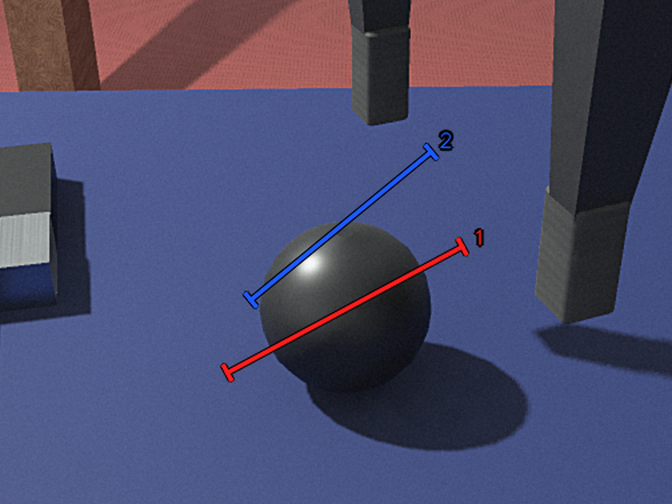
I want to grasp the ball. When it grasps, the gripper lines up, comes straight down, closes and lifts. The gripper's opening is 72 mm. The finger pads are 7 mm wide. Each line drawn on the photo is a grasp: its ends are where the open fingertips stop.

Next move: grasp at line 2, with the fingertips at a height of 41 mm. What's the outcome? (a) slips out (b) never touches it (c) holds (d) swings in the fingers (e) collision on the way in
b
